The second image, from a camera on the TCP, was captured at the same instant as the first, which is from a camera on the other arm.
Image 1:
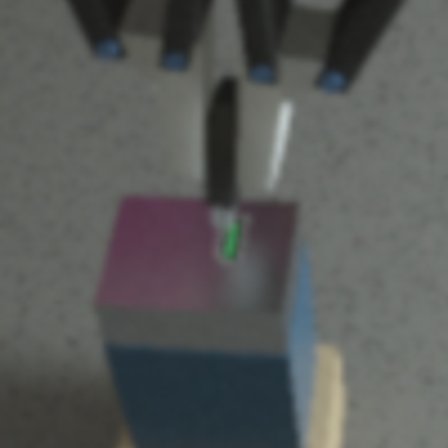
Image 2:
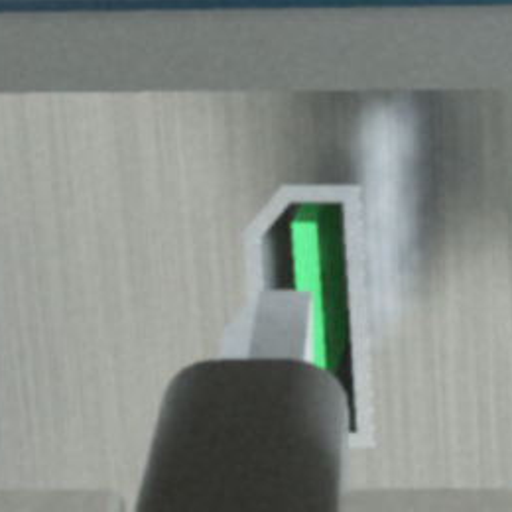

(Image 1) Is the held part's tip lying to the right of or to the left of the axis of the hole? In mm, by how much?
0 mm
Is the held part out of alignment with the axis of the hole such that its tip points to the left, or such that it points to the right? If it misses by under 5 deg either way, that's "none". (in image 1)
Left
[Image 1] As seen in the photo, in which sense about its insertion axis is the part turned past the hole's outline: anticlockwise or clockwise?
clockwise
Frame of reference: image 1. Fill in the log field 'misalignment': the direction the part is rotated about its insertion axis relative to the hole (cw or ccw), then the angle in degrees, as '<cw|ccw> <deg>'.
cw 2.8
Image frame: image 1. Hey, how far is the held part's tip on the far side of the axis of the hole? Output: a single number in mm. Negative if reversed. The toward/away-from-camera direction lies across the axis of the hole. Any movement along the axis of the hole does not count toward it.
0
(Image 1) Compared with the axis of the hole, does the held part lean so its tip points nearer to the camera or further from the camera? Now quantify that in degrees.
Further, 2.2 deg
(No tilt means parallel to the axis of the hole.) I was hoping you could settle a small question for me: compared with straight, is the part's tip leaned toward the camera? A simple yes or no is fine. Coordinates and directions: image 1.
No
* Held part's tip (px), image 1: (225, 210)
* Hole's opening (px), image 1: (230, 238)
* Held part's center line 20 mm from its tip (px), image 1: (226, 155)
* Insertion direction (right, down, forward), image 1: [0.05, 0.71, 0.70]
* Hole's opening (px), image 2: (307, 318)
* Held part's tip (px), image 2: (270, 411)
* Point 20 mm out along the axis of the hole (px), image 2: (238, 506)
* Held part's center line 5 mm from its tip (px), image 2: (263, 461)
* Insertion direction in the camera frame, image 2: [0.11, -0.24, 0.96]
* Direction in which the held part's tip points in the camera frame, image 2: [-0.01, -0.25, 0.97]
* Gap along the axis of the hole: 11 mm
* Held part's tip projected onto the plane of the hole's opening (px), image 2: (305, 317)
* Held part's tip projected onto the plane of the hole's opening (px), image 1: (230, 238)
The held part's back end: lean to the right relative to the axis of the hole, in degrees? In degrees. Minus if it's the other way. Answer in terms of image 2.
+6.3
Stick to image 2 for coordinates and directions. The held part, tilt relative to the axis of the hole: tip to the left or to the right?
Left
